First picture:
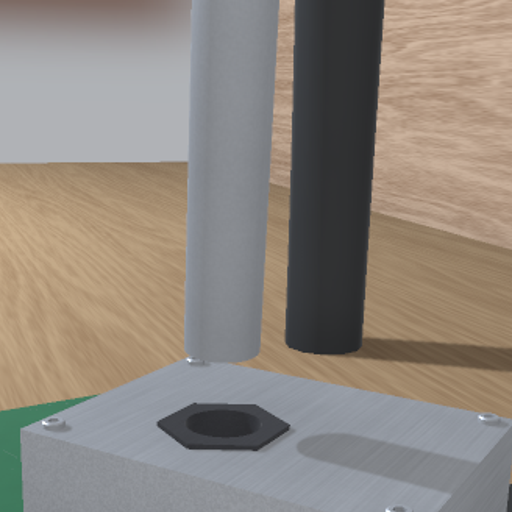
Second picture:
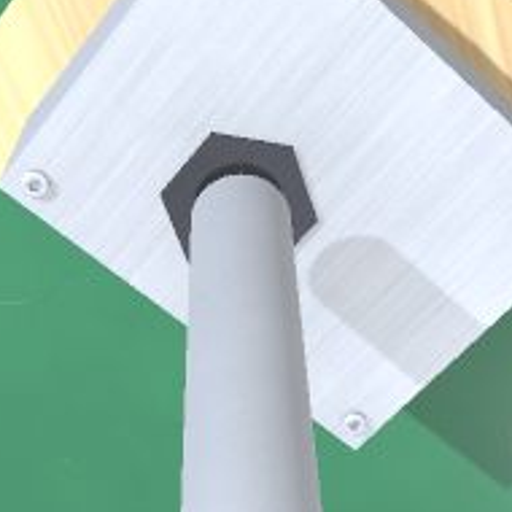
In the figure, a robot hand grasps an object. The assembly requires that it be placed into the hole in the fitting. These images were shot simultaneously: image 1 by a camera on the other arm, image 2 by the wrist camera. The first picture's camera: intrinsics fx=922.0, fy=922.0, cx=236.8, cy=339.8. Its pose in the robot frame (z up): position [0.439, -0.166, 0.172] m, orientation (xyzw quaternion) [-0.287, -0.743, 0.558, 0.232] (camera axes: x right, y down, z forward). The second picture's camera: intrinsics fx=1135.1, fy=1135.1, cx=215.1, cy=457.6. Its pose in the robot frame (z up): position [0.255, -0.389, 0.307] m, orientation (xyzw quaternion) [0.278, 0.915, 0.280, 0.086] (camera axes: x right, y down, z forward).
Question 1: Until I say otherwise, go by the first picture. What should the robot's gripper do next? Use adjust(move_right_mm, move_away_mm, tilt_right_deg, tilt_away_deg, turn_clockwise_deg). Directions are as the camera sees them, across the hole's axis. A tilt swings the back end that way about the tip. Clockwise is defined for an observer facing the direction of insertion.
adjust(0.8, -4.5, -1, 6, 0)
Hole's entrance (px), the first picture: (223, 423)
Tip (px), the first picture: (222, 348)
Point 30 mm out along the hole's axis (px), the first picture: (226, 300)
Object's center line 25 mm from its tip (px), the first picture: (225, 246)
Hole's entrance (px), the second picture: (239, 208)
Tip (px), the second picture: (240, 220)
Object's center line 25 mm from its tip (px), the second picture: (243, 293)
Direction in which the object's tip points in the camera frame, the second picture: [0.00, -0.64, 0.77]
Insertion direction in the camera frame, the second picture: [0.00, -0.56, 0.83]
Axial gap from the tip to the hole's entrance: 17.2 mm
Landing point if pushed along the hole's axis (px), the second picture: (239, 186)
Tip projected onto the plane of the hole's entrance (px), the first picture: (220, 416)
